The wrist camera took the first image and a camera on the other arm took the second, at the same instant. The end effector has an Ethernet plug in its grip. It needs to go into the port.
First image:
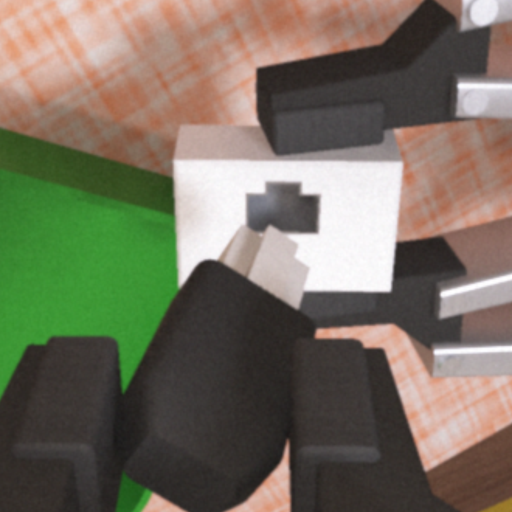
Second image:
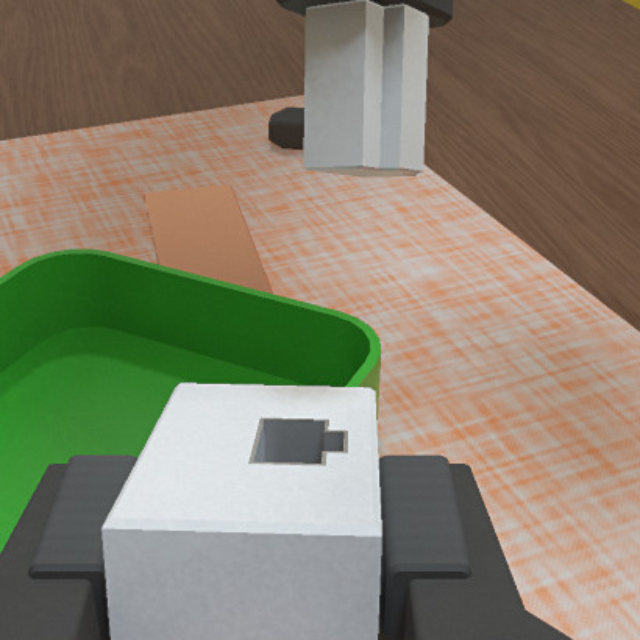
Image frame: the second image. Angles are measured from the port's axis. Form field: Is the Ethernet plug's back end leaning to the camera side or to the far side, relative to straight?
The back end leans 11° to the far side.

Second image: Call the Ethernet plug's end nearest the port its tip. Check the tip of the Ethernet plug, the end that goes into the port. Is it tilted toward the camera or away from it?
Toward the camera

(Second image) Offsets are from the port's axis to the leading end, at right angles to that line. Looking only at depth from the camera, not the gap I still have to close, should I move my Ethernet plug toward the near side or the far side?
Toward the near side.

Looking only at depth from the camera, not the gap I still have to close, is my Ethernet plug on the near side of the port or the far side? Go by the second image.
It's on the far side.

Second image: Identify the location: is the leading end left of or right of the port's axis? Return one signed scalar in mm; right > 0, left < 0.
7.1

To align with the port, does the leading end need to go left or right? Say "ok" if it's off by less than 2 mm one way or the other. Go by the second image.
left

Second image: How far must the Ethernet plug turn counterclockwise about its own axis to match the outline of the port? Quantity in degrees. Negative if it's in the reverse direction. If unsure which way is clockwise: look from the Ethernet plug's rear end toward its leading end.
31
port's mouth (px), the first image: (282, 213)
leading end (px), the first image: (264, 260)
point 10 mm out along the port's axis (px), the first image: (283, 242)
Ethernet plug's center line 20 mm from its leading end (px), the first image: (234, 339)
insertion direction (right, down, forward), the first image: [0.01, -0.55, 0.84]
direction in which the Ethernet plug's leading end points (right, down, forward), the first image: [0.21, -0.54, 0.82]
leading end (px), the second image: (362, 173)
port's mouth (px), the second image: (291, 440)
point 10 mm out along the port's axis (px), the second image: (291, 352)
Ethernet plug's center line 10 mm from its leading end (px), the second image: (365, 68)
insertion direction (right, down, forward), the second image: [-0.01, 0.93, 0.37]
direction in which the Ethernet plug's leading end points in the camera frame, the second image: [-0.02, 0.98, 0.18]
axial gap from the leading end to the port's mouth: 28.0 mm
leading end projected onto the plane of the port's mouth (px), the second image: (355, 431)
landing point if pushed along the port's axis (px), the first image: (264, 176)
